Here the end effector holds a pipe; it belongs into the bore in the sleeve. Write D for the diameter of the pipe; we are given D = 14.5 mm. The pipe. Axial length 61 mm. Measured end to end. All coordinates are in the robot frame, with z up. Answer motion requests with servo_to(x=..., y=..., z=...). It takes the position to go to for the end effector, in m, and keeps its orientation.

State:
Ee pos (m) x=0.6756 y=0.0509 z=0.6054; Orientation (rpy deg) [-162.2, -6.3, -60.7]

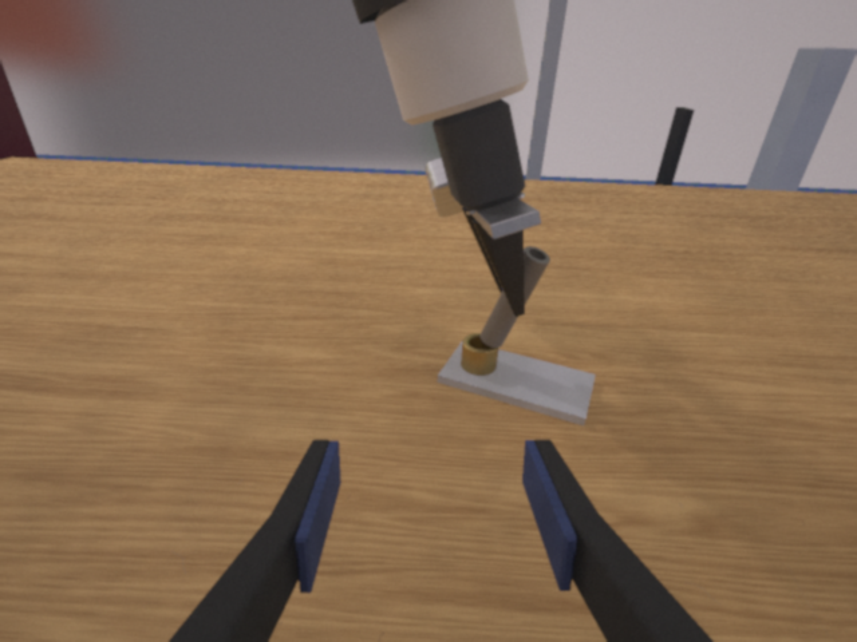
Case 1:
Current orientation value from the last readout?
[-162.2, -6.3, -60.7]

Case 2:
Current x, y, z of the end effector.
x=0.6756 y=0.0509 z=0.6054

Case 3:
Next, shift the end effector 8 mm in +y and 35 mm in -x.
servo_to(x=0.6406, y=0.0589, z=0.6054)
